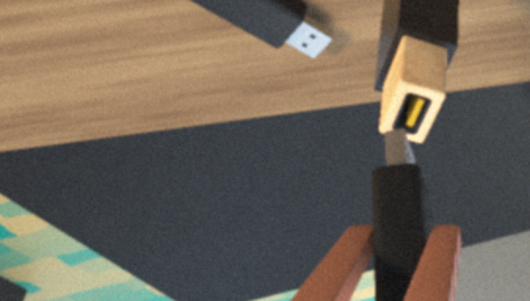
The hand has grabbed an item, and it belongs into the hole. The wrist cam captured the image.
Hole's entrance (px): (411, 114)
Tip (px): (400, 145)
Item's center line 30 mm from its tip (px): (405, 255)
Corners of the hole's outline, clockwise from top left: (409, 94), (429, 100), (414, 133), (394, 128)
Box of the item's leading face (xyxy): [384, 127, 414, 161]
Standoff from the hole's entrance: 10.0 mm
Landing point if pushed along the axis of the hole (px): (402, 114)
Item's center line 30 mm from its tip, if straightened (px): (391, 251)

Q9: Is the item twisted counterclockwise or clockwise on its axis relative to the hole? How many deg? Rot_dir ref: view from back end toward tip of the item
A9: Counterclockwise, 27.6°

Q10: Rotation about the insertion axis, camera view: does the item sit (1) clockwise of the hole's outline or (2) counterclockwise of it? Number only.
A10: 2

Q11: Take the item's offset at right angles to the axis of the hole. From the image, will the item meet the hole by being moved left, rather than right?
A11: No

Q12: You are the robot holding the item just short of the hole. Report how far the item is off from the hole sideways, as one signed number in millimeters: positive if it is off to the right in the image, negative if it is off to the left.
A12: -2.1 mm

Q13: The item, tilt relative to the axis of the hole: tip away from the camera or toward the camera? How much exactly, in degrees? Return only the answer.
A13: Toward, 2.7°

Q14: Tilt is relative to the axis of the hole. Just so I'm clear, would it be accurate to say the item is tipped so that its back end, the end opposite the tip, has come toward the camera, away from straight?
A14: No

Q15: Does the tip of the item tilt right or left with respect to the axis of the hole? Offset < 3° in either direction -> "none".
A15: Left

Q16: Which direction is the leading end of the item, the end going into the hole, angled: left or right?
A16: left

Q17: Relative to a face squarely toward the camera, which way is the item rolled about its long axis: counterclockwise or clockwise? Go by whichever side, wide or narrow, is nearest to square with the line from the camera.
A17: Counterclockwise
